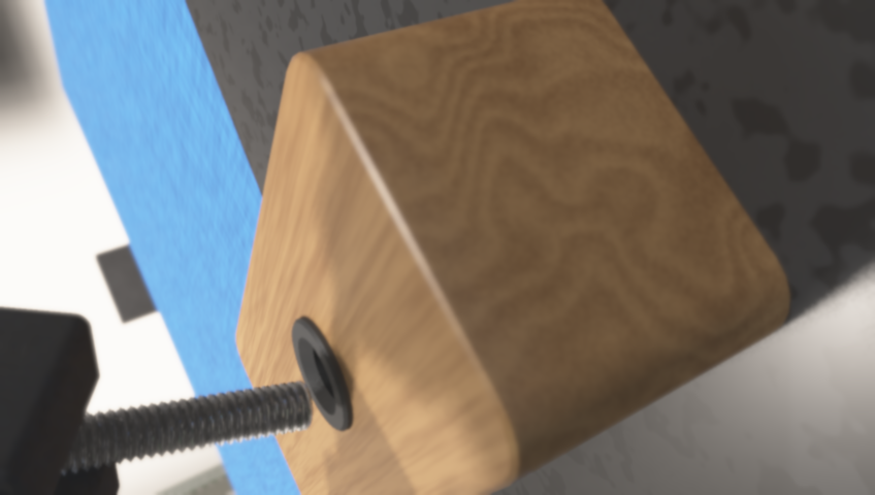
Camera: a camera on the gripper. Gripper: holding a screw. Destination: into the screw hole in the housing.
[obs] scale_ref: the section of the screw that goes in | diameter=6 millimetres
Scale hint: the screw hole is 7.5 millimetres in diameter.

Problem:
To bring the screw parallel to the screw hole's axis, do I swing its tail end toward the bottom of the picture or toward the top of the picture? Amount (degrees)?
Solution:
down, 14°

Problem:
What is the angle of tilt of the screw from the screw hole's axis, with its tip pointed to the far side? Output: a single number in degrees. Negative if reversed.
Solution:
10

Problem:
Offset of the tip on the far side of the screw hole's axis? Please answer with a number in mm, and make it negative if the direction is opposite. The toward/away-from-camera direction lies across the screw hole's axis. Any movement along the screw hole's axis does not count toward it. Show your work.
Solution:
Tip at [303, 405], screw hole at [316, 376]
Gap along the axis ≈ 3.3 mm
Pushed straight in, it lands at [328, 393]
Its miss has a component of 4.2 px to the near side
Scale that way ≈ 2.09 px/mm
Offset = 4.2 / 2.09 = 2.0 mm
Answer: -2.0

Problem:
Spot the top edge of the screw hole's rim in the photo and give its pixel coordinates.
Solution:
[304, 348]

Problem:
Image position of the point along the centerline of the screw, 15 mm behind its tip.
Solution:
[173, 426]

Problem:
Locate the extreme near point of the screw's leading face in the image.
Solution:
[313, 402]

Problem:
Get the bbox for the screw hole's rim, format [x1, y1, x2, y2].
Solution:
[303, 347, 330, 404]

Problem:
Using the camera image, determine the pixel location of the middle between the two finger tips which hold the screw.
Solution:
[25, 403]

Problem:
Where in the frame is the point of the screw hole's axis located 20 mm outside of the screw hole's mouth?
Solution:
[153, 448]

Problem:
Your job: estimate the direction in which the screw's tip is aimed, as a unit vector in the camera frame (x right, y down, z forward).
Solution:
[0.84, -0.04, 0.55]

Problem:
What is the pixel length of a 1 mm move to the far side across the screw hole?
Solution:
2.0

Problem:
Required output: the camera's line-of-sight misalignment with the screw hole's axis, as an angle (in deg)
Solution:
76°

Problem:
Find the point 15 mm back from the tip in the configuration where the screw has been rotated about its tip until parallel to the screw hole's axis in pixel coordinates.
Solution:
[178, 461]
